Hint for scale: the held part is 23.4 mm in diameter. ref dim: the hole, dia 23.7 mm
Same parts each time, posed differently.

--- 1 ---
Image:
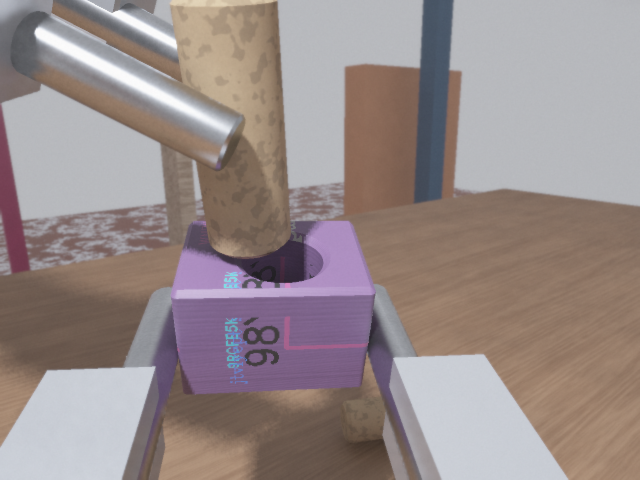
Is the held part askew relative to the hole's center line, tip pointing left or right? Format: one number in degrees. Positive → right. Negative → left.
5
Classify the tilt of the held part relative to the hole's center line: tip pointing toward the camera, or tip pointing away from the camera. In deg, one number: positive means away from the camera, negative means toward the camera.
0
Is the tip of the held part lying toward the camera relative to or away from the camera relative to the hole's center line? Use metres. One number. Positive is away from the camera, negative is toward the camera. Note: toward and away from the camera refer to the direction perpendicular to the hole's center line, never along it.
0.0033
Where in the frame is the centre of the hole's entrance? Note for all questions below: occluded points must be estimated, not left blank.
(282, 254)
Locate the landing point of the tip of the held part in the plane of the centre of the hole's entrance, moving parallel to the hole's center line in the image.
(251, 248)
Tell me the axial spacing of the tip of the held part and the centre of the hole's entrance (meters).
0.0029 m

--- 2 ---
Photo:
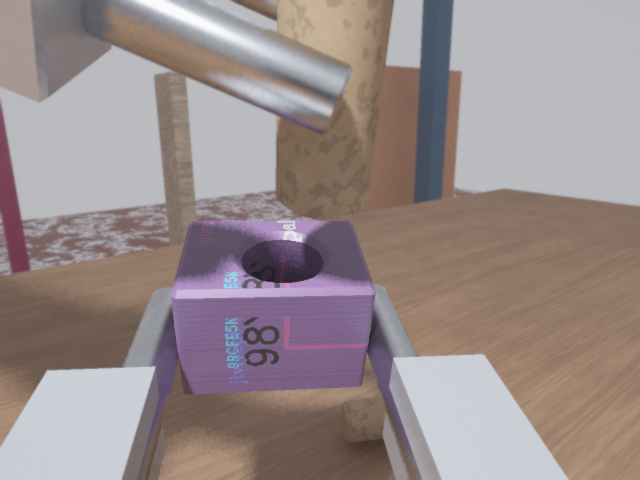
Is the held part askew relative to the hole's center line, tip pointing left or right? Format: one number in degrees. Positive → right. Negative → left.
0
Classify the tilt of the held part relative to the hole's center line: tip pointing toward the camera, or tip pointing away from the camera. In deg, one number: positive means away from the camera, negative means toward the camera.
3
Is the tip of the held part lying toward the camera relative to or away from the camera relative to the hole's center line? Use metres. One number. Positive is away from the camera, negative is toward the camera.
-0.0056
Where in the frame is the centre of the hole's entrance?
(282, 254)
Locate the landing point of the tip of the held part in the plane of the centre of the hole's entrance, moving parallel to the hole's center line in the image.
(316, 267)
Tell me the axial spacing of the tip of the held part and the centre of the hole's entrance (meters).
0.0207 m

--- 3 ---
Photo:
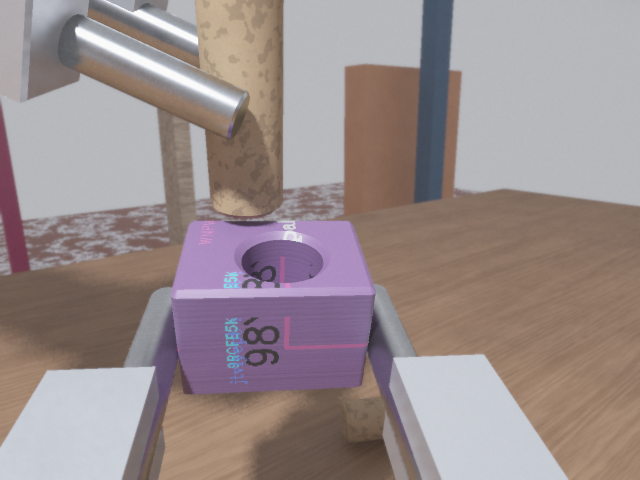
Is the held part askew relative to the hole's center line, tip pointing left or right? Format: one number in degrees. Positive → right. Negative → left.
1
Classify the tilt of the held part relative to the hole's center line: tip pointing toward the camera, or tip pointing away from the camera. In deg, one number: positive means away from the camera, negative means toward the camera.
-1
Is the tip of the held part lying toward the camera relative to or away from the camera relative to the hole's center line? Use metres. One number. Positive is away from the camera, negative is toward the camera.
0.0261
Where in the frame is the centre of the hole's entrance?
(282, 254)
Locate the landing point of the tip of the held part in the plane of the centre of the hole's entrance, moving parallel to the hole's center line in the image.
(247, 212)
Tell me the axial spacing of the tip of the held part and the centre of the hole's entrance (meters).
0.0026 m

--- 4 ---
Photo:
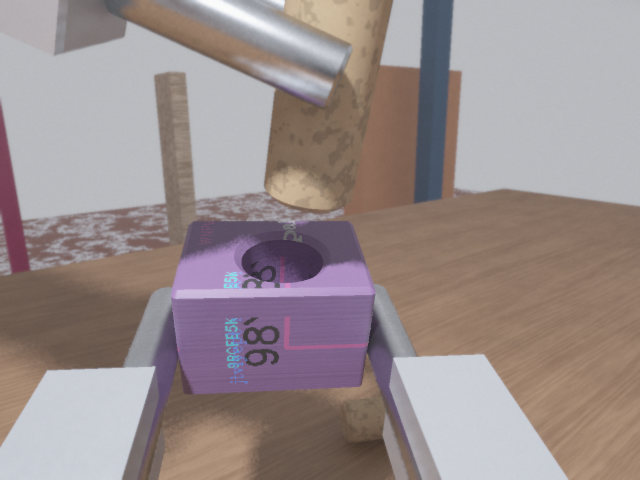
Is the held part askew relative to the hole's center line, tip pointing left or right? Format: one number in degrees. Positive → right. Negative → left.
-6
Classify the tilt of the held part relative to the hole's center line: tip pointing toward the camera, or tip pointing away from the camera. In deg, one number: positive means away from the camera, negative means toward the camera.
-3
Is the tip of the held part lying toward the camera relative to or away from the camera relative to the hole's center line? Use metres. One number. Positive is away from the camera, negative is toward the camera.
-0.0018
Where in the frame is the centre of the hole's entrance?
(282, 254)
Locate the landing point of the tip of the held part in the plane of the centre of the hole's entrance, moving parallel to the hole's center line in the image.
(304, 258)
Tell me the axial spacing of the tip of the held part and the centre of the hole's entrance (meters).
0.0194 m

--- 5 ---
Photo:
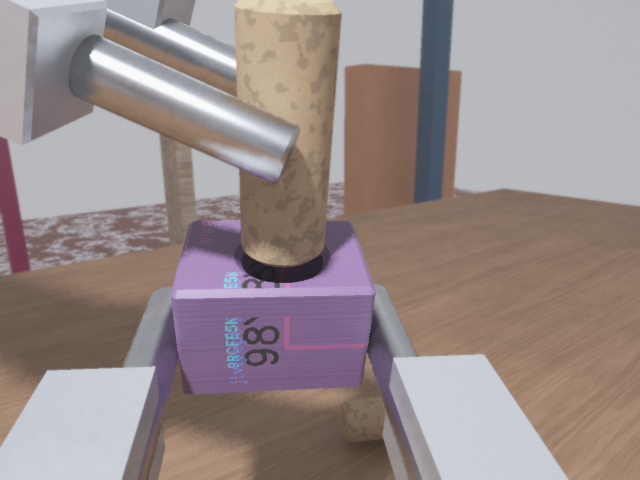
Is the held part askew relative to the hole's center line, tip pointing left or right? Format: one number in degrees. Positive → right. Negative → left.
0
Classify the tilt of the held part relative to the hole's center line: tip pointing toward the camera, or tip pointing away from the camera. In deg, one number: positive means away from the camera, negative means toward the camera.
0
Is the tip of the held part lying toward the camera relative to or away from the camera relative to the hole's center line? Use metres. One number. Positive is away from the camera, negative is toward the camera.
0.0000
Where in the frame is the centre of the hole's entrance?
(282, 254)
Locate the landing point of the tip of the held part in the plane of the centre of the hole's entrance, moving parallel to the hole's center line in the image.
(282, 254)
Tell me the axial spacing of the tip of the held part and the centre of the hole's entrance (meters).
0.0022 m

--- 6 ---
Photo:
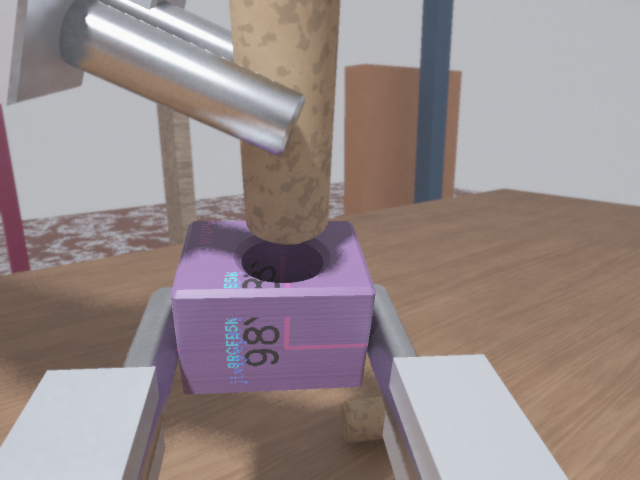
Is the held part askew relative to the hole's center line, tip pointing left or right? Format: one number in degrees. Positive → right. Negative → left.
2
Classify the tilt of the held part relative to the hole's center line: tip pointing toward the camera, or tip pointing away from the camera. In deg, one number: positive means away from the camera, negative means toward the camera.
7
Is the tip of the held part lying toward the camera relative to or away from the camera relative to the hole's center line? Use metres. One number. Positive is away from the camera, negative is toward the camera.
0.0043
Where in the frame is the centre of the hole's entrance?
(282, 254)
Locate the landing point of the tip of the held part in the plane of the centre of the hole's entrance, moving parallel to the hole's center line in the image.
(286, 247)
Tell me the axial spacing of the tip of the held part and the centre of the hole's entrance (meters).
0.0078 m

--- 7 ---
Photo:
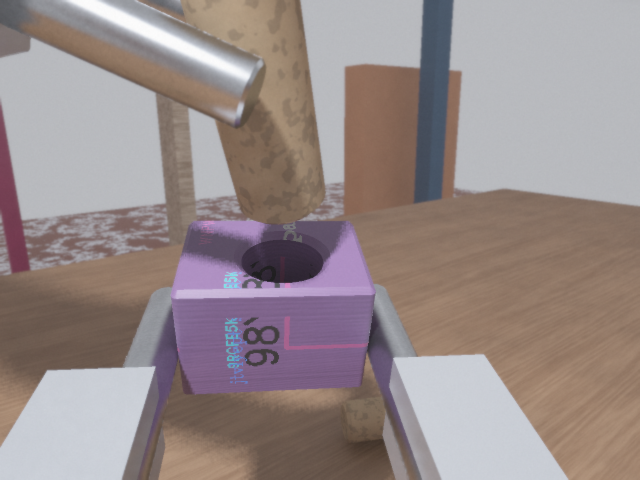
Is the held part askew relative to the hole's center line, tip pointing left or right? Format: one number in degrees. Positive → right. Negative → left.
11
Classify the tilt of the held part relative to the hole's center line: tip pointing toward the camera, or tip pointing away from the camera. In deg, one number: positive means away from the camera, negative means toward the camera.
10
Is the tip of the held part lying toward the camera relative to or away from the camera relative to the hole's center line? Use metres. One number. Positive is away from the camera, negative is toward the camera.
0.0001
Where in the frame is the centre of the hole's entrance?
(282, 254)
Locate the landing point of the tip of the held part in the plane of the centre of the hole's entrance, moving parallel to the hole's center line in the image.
(282, 254)
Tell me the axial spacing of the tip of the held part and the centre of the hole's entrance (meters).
0.0169 m

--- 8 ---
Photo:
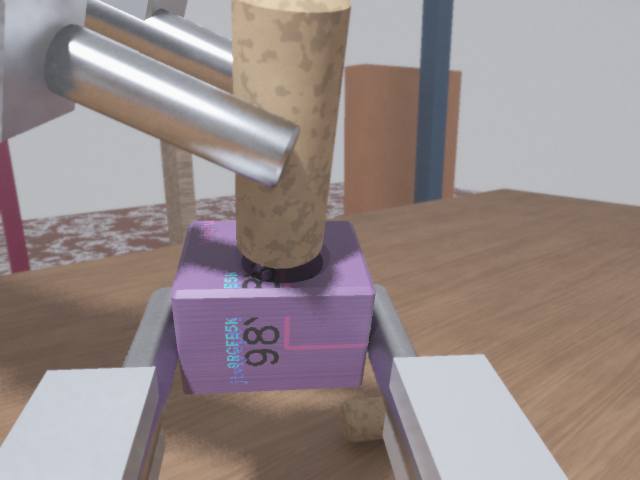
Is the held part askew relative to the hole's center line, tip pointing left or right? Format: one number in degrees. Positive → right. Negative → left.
-1
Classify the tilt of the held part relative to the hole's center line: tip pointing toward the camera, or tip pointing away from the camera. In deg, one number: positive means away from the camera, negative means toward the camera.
7
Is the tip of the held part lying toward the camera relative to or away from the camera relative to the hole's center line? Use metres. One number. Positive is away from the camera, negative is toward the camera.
-0.0039
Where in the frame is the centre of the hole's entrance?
(282, 254)
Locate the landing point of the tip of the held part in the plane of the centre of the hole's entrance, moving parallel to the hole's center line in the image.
(279, 262)
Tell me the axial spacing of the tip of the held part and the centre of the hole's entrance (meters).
0.0056 m
